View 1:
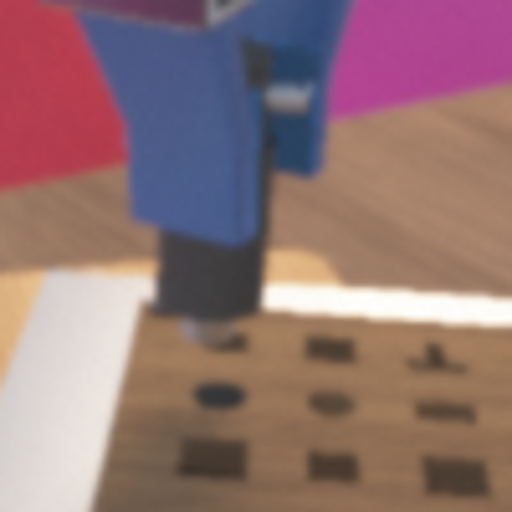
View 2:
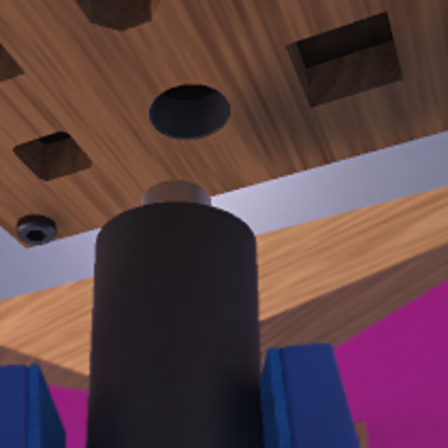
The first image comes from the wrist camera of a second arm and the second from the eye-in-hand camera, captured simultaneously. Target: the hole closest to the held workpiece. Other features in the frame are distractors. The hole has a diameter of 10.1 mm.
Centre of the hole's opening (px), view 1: [220, 395]
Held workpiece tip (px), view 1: [207, 334]
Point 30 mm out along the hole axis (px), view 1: [226, 246]
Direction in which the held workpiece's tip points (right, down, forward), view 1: [-0.04, 0.95, 0.29]
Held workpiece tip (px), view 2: [176, 200]
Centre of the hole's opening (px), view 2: [189, 113]
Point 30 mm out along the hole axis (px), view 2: [200, 320]
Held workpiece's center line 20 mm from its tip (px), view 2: [175, 339]
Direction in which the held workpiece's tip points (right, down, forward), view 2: [0.01, -0.93, 0.37]
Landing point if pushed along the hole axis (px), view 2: [173, 135]
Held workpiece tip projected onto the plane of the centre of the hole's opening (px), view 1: [205, 384]
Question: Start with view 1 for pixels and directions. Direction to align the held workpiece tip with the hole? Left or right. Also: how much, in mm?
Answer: 2.9 mm right
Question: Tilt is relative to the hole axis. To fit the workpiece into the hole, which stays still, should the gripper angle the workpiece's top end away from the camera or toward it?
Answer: Angle the top end 2 degrees toward the camera.
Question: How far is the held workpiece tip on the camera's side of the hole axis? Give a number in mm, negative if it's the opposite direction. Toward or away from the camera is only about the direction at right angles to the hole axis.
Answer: -3.7
